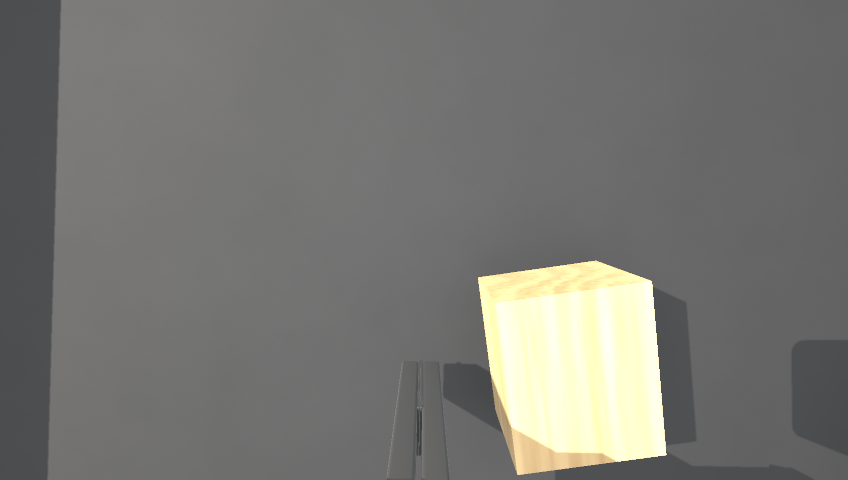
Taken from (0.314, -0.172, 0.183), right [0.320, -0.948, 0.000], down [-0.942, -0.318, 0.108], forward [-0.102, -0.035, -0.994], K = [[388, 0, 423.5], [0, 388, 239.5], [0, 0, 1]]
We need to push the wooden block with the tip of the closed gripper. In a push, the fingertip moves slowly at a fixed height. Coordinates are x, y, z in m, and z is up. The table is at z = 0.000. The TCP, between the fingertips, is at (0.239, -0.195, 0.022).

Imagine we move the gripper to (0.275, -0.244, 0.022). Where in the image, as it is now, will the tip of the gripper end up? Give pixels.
(556, 337)

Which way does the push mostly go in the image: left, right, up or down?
right

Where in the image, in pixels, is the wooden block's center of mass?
(561, 355)

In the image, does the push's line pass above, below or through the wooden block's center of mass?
Above it

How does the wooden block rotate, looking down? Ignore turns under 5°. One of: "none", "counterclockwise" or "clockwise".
clockwise
